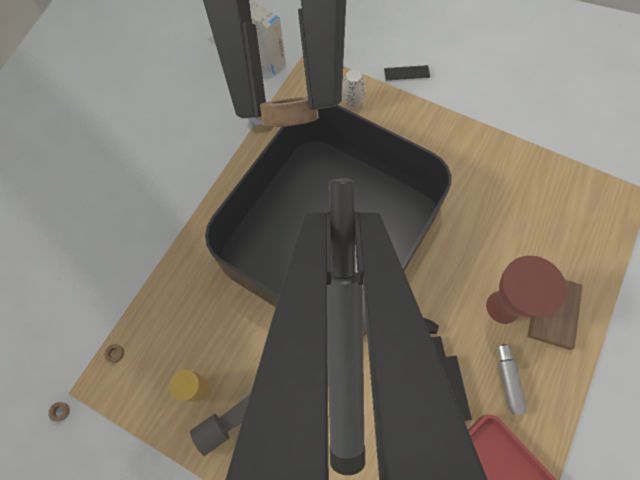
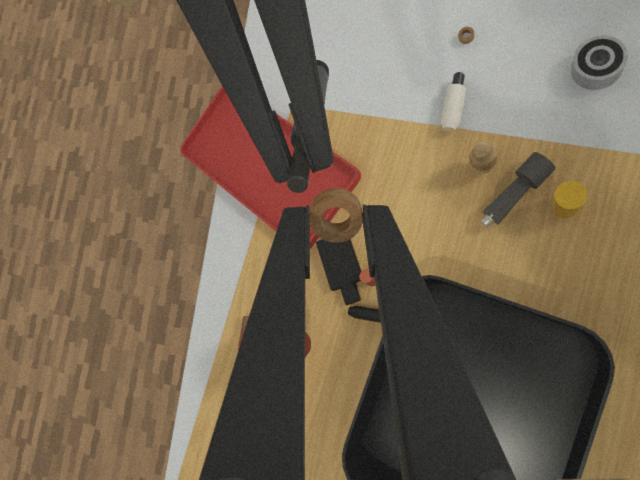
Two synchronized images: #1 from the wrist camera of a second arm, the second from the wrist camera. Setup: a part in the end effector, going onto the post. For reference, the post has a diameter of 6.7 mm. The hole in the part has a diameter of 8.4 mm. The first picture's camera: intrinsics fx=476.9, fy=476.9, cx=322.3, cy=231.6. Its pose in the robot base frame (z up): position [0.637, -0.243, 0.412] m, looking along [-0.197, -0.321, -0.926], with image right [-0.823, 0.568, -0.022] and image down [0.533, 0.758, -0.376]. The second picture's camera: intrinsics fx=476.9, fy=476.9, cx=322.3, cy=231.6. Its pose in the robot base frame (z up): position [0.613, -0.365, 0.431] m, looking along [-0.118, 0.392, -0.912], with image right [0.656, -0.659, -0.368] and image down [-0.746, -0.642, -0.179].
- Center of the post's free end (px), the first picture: x=341, y=180
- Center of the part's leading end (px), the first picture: x=290, y=121
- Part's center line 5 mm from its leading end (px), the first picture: x=288, y=102
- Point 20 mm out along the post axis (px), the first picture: x=339, y=102
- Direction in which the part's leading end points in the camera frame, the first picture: [0.12, 0.93, 0.36]
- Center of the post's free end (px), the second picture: x=297, y=185
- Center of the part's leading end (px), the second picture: x=336, y=210
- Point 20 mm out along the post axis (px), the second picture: x=289, y=227
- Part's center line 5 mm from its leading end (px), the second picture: x=335, y=219
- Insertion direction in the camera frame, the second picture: [0.06, -0.66, 0.75]
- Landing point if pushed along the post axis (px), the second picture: x=338, y=179
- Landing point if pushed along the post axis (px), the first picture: x=293, y=180
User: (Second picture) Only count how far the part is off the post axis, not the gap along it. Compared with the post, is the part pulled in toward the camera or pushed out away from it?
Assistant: Pulled in
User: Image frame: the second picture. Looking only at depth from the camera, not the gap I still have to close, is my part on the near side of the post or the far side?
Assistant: It's on the near side.
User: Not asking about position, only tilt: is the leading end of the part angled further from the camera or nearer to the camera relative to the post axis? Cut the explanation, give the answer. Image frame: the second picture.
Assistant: Further
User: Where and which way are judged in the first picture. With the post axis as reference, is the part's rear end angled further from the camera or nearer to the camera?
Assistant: Nearer
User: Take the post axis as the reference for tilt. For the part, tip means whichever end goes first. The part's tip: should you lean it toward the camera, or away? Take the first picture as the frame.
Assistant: toward
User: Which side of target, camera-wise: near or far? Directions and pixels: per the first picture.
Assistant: Far.
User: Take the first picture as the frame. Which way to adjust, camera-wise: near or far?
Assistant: Near.
